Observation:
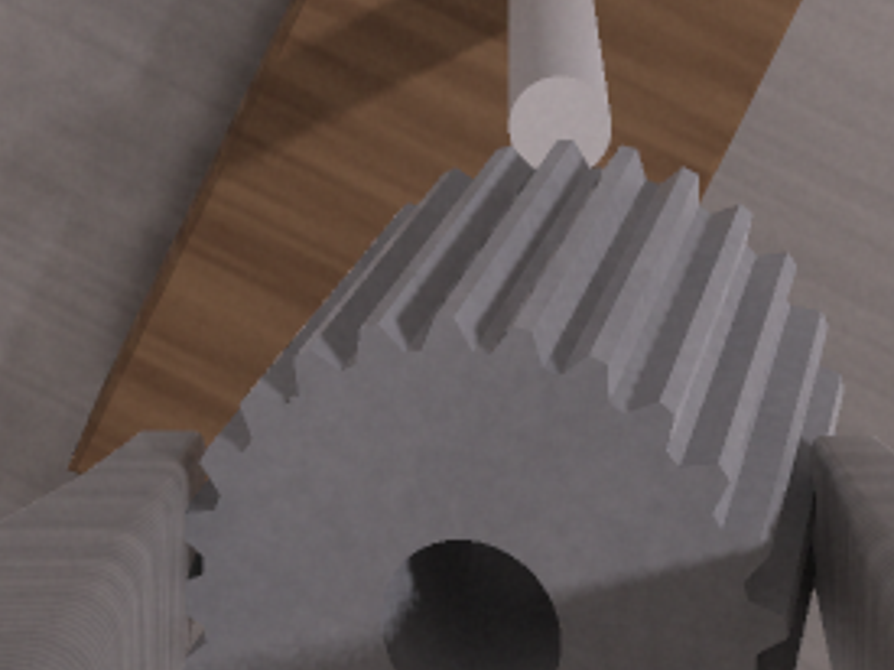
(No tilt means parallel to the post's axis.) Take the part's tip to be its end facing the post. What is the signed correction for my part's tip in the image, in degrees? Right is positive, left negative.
-13°
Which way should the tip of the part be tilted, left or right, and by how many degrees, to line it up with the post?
Left, 13 degrees
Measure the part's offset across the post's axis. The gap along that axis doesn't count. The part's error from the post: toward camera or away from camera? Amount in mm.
Toward camera, 0.8 mm.
